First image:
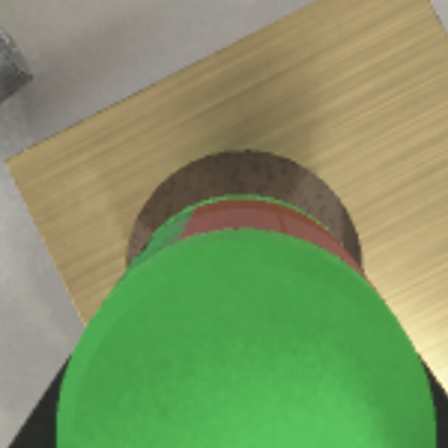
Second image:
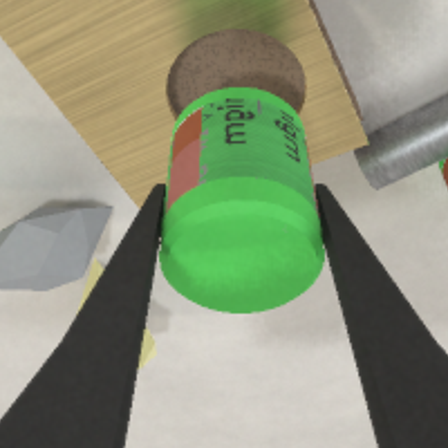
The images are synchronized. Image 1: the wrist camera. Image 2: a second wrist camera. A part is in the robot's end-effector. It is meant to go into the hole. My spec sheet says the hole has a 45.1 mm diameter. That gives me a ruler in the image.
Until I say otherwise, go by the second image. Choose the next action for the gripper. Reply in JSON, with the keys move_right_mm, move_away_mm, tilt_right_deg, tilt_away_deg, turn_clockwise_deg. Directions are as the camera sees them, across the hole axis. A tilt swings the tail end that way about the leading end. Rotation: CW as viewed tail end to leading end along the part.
{"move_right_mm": -0.2, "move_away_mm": 1.9, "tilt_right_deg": 0, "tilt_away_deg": 0, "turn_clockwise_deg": 0}
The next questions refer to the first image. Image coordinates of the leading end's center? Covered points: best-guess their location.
(243, 316)
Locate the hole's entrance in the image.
(243, 269)
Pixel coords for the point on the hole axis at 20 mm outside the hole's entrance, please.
(243, 293)
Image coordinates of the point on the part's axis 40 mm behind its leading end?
(244, 410)
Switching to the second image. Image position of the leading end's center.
(238, 140)
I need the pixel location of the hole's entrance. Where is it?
(236, 93)
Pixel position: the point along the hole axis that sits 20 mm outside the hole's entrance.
(237, 129)
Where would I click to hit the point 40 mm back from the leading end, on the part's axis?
(241, 242)
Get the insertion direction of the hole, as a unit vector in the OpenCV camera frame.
[0.00, -0.65, 0.76]
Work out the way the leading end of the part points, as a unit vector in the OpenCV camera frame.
[0.00, -0.65, 0.76]
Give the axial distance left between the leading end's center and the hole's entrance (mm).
27.5 mm
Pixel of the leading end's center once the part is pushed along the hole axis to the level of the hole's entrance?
(236, 88)
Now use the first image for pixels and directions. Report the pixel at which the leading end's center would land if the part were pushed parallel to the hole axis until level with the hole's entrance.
(243, 279)
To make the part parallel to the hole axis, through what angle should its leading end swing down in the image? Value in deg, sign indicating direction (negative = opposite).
0.0
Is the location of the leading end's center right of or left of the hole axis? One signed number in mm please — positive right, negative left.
-0.1
